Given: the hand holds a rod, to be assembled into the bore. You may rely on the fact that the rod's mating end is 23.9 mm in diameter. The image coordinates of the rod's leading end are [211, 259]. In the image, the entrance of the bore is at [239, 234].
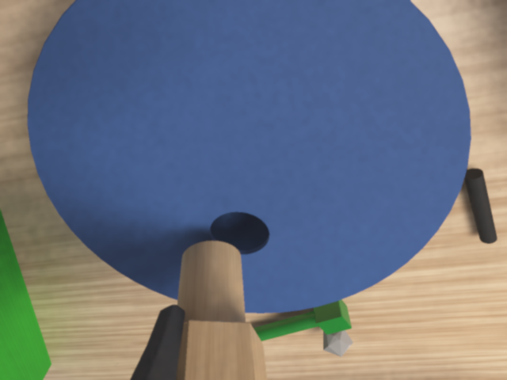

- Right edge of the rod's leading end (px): [240, 259]
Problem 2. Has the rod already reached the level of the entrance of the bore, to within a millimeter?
No
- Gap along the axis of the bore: 7 mm
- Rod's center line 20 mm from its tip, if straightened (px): [202, 303]
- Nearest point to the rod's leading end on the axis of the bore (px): [237, 248]
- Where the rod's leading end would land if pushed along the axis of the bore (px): [214, 245]
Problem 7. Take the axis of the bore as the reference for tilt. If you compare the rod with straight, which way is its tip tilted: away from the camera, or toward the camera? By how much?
Toward the camera, 3.5 degrees
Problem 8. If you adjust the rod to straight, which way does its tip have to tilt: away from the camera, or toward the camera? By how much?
Away from the camera, 3.5 degrees
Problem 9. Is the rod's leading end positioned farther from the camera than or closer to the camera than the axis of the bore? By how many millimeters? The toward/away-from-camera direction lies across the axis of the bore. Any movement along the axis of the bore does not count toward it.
9 mm farther
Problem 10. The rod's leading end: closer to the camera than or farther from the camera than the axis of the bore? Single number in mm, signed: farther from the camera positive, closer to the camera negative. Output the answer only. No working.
9
